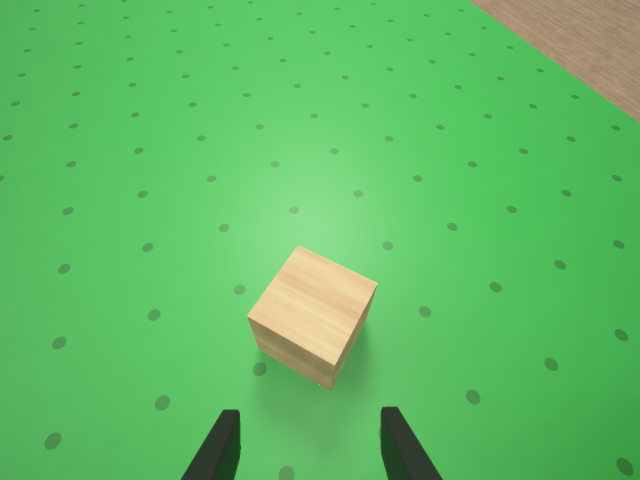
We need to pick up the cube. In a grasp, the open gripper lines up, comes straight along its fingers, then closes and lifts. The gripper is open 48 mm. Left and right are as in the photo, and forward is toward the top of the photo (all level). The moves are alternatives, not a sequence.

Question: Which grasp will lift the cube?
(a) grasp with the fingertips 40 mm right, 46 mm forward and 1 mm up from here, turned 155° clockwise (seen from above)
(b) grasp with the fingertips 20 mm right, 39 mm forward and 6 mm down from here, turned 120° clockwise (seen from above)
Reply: (b)

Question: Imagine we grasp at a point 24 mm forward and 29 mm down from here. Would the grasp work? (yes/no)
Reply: no

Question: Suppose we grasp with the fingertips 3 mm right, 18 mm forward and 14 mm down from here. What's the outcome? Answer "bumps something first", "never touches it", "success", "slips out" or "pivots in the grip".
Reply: slips out

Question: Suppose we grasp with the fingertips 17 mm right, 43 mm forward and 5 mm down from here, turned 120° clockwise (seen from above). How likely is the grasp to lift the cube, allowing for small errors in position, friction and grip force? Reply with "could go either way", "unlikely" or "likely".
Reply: likely

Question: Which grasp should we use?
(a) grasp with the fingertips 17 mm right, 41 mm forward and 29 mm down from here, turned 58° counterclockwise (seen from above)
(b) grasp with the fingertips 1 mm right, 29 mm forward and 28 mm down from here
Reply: (a)

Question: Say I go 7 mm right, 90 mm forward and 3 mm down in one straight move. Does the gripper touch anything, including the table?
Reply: Yes
